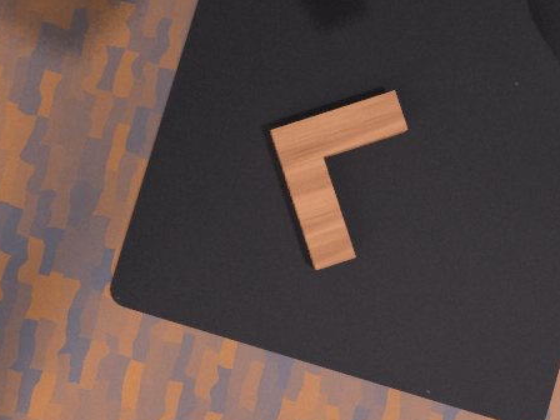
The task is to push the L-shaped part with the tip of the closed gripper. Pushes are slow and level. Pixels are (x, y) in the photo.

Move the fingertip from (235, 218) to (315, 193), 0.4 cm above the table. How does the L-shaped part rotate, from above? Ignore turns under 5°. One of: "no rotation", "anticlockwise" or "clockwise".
anticlockwise

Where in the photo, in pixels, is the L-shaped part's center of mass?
(329, 167)

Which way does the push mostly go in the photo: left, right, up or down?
right
